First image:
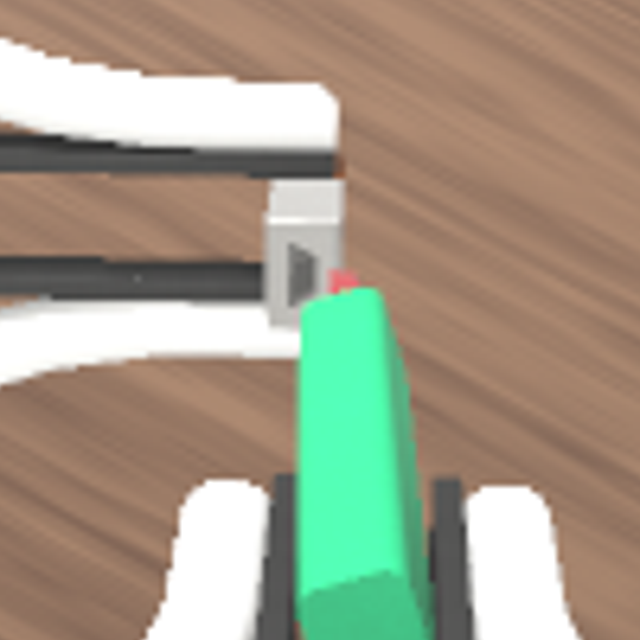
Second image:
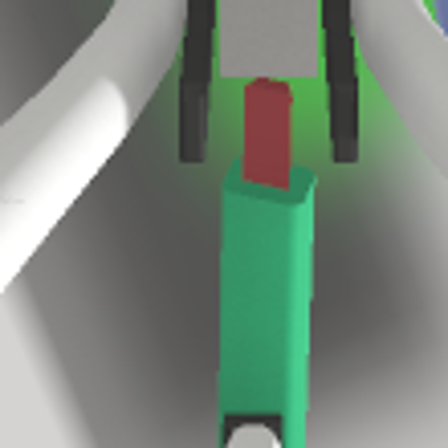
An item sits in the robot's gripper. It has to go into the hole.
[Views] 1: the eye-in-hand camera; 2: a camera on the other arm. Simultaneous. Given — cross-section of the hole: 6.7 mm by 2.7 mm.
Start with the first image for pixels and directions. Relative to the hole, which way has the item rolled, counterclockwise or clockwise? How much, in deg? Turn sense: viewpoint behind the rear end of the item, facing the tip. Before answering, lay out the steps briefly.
Across its tip, its midline runs from (339, 298) to (362, 291)
Matched to the hole, that would run from (338, 294) to (362, 294)
So it's rolled about 17° counterclockwise
Answer: counterclockwise, 17°
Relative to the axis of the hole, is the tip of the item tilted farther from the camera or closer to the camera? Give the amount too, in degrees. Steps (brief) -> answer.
Tip at (350, 294)
50 mm back along its center line: (363, 535)
If it were straight, that would be at (340, 521)
The difference has a component of 13.2 px farther from the camera
At about 12.82 px/mm, that's 13.2 / 12.82 = 1.0 mm
Its rear end leans asin(1.0 / 50) = 1° that way, so its tip points closer to the camera
Answer: closer, 1°
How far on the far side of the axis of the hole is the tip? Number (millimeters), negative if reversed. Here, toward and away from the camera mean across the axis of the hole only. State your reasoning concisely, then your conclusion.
The first image: tip at (350, 294), hole at (302, 276)
The second image: tip at (271, 84), hole at (268, 61)
Let g be the gap along the axis, d the offset away from the first image's camera, and s the offset to the right in the first image
s ≈ 4.7 mm
In the first image it looks 1.2 mm out along the axis: 0.32 g + 0.95 d - 0.03 s = 1.2
In the second image it looks 2.7 mm out along the axis: 0.86 g + 0.03 d - 0.52 s = 2.7
Solving: g = 6.0 mm, d = -0.6 mm
Answer: -0.6
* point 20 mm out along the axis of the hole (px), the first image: (294, 349)
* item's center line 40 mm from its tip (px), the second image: (264, 353)
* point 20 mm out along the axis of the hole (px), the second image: (268, 209)
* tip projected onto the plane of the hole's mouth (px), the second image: (271, 40)
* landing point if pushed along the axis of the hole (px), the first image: (351, 274)
